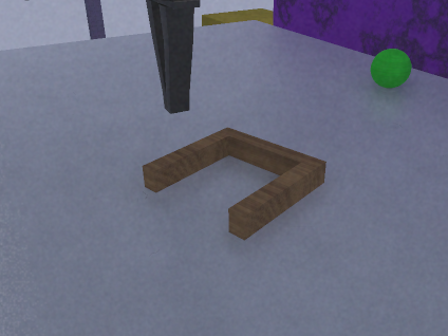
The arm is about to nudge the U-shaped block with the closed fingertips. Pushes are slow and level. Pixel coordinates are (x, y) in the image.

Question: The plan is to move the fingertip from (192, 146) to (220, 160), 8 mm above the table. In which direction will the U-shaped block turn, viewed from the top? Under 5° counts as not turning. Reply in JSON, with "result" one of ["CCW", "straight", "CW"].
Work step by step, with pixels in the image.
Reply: In the image, it goes mostly right.
The center of mass is at (244, 168).
The push's line passes through the center of mass.
Pushing right, through the center of mass, slides it with almost no turn.
Answer: {"result": "straight"}
